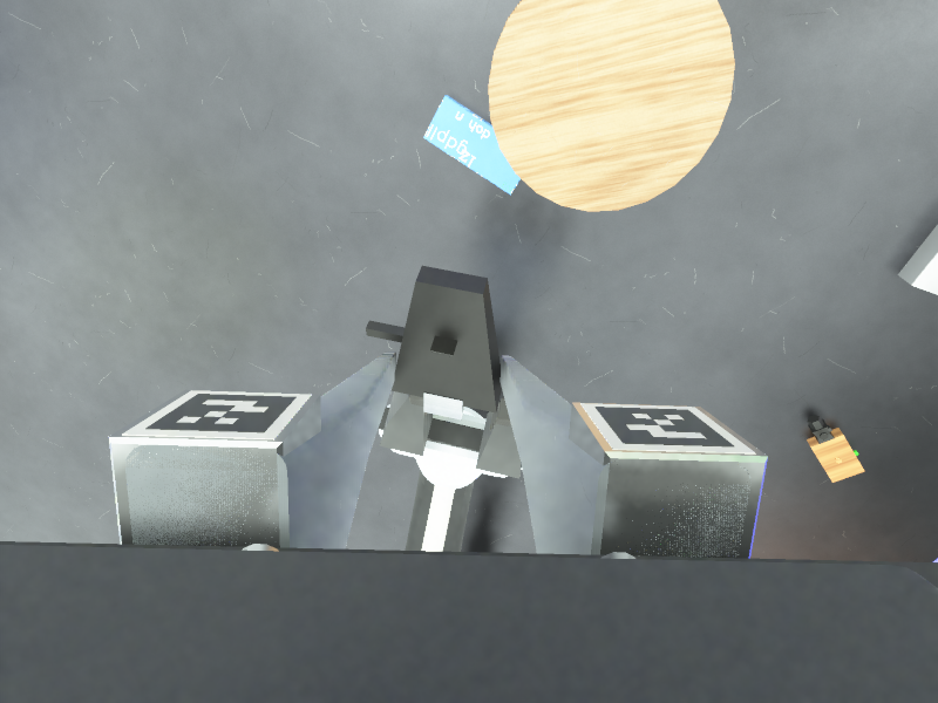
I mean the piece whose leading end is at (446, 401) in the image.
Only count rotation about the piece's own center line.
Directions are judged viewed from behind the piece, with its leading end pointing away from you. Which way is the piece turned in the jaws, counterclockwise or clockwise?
Clockwise
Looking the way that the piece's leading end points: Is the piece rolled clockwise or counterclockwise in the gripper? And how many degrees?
Clockwise, 11.9°
